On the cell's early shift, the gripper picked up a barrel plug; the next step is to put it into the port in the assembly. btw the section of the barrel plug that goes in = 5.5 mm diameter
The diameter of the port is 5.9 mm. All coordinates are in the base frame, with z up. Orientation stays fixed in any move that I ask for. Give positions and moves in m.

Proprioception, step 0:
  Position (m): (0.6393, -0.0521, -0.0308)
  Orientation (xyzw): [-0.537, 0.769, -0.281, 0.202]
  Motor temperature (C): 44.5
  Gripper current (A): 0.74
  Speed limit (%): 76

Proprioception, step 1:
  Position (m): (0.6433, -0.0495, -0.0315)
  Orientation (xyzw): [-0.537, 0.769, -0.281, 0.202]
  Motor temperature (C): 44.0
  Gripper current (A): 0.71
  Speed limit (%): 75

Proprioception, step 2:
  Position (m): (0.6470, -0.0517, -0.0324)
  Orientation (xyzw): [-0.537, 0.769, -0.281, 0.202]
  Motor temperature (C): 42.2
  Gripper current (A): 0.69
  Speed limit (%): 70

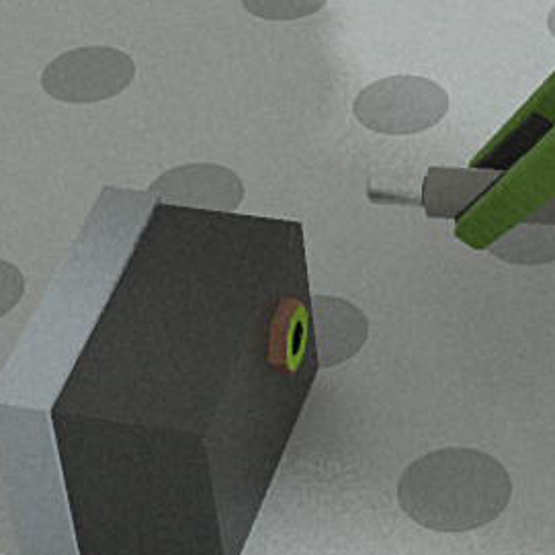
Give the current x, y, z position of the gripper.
(0.6470, -0.0517, -0.0324)
